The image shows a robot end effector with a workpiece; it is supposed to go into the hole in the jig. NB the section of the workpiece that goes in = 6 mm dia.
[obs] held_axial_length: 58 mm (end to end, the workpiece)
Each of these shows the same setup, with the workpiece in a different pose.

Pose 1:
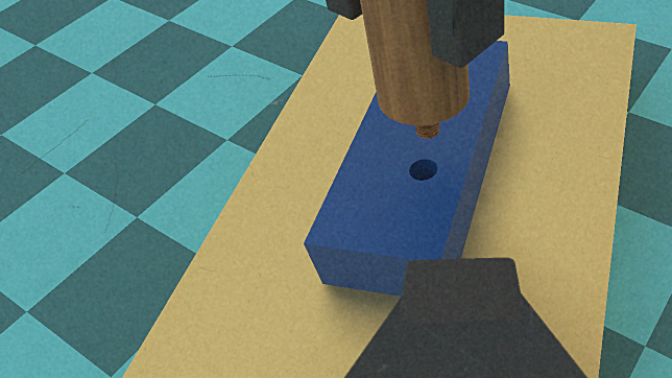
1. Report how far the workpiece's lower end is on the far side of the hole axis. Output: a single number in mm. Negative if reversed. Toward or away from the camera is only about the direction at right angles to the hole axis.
3.8
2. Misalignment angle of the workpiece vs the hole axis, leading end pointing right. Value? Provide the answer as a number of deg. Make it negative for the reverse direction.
-3
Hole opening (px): (423, 169)

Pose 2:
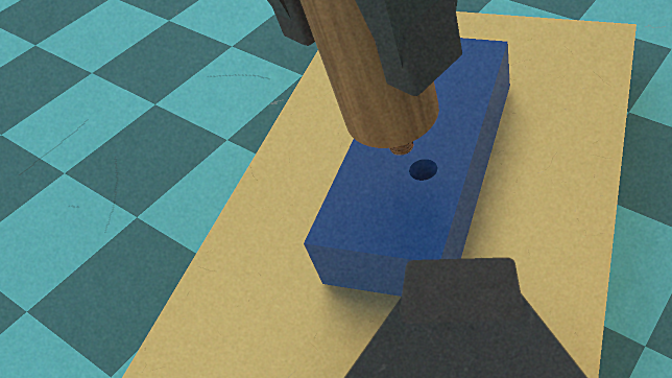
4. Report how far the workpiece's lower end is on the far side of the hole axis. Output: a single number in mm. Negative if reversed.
-0.1
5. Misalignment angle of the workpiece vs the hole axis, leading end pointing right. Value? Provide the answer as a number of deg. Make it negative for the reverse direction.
2
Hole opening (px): (423, 169)

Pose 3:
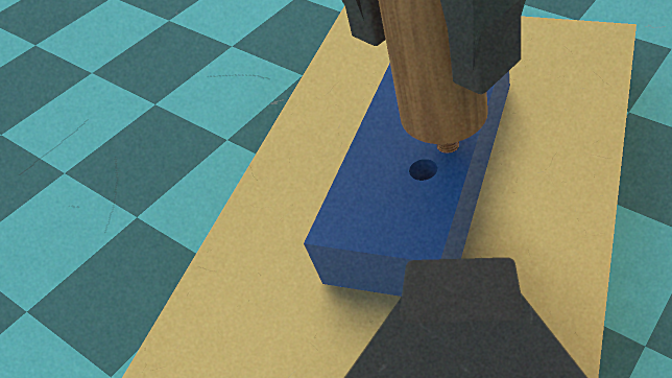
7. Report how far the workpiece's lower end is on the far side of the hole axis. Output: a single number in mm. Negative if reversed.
5.8
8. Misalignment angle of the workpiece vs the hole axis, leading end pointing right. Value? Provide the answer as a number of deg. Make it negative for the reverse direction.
-2
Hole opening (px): (423, 169)

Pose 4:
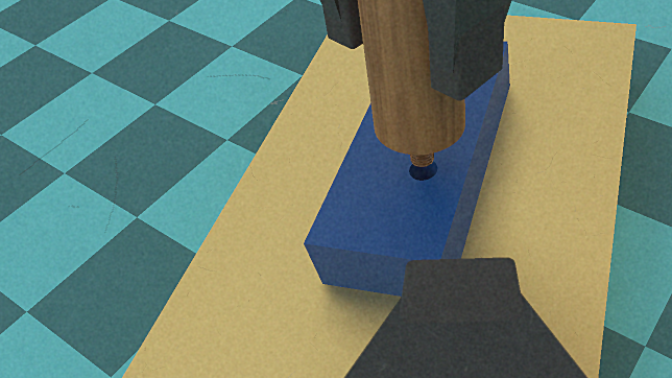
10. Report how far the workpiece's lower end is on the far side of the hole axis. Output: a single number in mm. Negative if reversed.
0.1
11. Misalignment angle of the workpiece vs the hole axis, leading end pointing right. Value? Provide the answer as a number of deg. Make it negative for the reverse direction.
-6
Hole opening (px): (423, 169)

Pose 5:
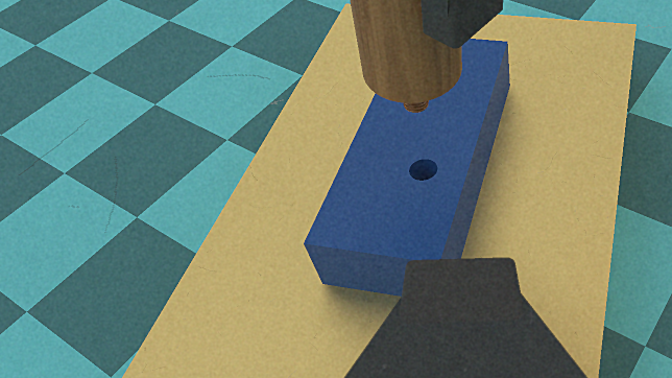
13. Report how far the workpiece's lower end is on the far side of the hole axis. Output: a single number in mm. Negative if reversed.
1.4
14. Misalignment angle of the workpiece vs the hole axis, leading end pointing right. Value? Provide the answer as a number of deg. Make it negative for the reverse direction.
-4
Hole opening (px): (423, 169)

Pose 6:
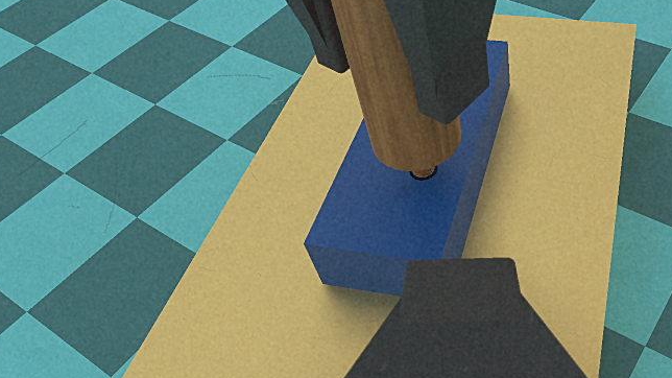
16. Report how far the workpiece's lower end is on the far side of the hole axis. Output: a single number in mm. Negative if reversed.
0.0
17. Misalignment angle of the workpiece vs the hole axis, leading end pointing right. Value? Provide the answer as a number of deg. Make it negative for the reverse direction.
0
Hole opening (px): (423, 169)

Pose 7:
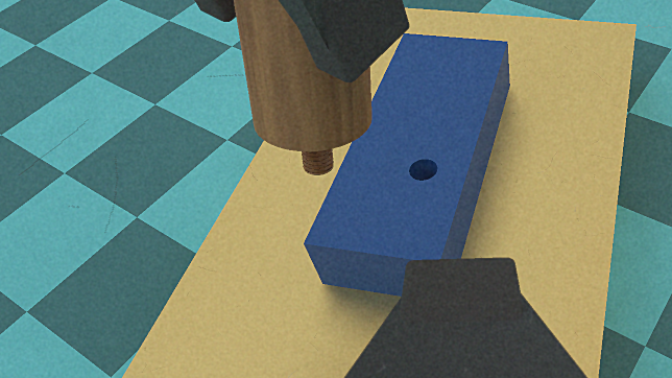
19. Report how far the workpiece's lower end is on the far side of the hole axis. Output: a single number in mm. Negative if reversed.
-17.7
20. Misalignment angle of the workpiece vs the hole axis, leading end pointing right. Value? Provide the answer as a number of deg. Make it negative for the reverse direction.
-11
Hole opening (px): (423, 169)

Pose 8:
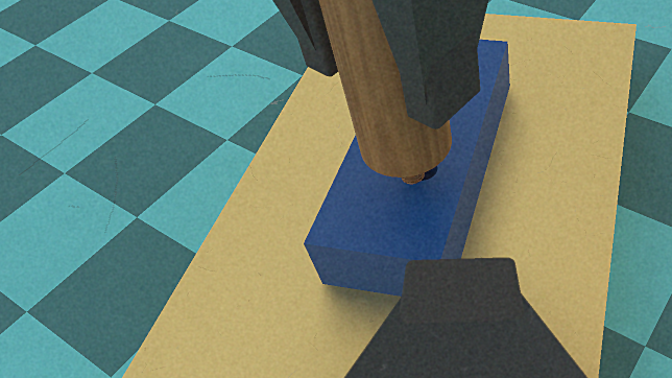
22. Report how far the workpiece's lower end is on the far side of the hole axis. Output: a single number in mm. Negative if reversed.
-2.6
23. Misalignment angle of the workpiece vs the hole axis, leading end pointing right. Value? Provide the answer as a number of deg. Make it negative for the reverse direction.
-1
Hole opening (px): (423, 169)
